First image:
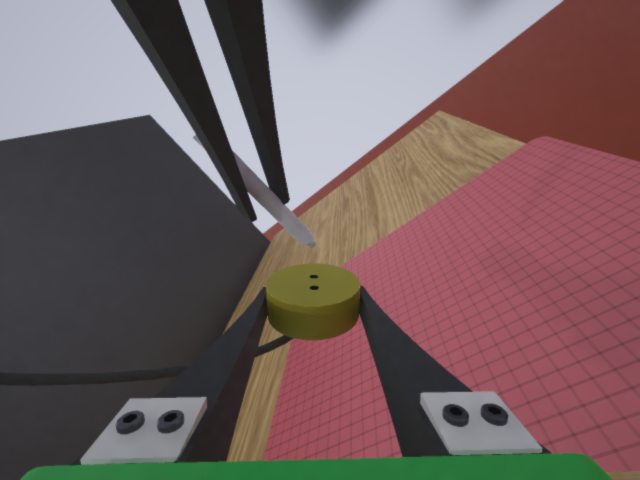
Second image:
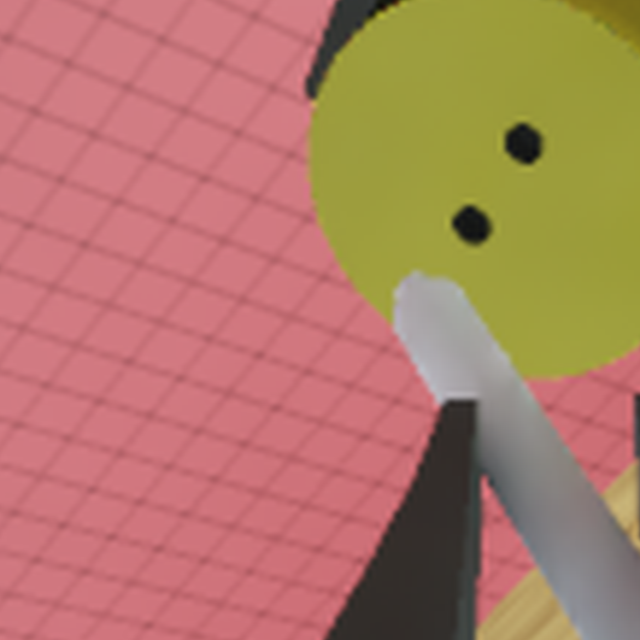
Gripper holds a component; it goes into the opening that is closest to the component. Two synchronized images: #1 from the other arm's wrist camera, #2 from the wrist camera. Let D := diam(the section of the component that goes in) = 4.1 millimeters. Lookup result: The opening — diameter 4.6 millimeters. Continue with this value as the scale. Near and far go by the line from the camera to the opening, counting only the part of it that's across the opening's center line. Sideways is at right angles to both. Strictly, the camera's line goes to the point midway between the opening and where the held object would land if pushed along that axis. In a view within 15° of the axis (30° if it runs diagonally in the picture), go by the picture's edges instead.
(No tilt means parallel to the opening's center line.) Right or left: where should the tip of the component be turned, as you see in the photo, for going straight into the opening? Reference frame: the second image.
right

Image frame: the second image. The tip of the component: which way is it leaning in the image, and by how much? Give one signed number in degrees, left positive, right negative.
34°
